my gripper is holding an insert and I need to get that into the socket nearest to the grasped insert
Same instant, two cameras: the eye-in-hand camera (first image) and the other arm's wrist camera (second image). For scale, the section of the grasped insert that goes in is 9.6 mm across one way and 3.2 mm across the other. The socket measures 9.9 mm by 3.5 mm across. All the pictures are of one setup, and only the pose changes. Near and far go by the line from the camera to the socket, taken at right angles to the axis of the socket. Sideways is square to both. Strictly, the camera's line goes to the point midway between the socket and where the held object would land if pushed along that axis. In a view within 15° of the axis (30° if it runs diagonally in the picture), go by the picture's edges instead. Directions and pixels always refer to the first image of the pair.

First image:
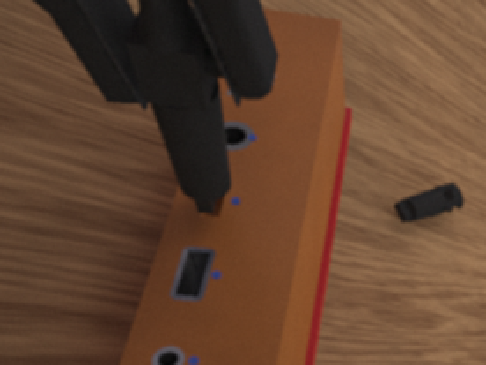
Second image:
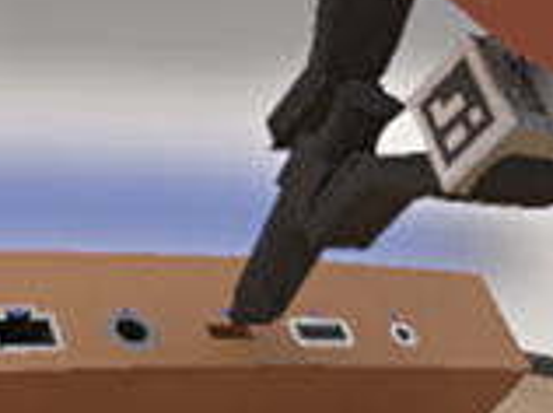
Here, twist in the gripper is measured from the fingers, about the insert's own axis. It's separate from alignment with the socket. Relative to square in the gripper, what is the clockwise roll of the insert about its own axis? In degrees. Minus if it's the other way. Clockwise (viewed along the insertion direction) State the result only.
0
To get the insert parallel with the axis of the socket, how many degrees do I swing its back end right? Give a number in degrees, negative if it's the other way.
-4
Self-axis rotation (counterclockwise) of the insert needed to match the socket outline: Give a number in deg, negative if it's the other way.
-2
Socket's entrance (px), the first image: (214, 199)

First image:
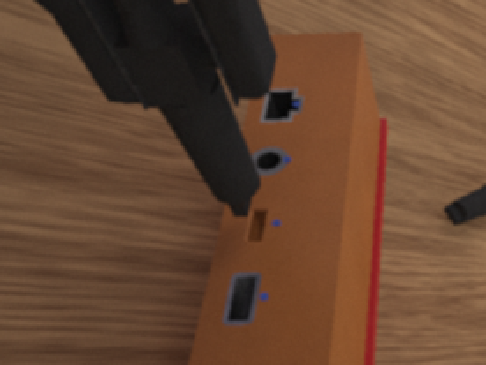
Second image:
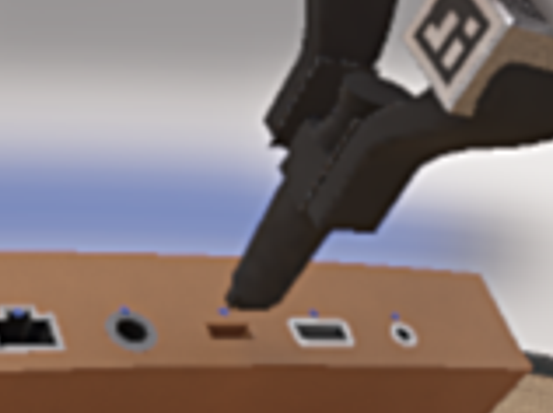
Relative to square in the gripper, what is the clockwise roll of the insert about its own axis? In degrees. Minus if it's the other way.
0
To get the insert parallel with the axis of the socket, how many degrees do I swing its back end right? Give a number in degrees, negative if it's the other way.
0
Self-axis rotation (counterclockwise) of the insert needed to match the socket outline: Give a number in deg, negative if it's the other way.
0
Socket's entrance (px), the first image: (256, 224)

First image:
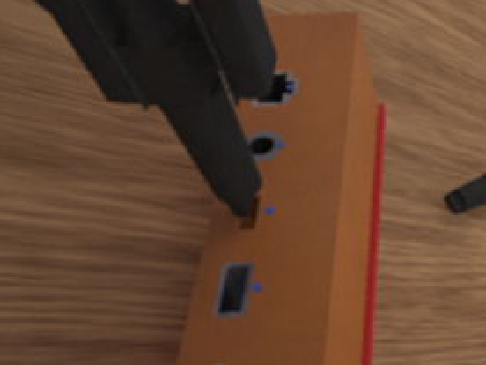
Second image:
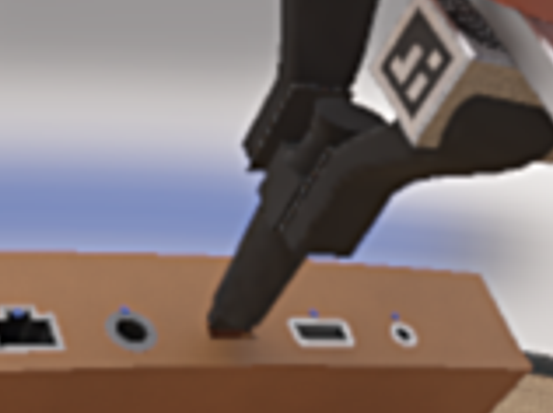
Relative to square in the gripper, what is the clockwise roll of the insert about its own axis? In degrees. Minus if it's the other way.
4
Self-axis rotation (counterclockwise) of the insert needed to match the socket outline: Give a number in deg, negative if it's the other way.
4
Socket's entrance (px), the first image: (248, 212)
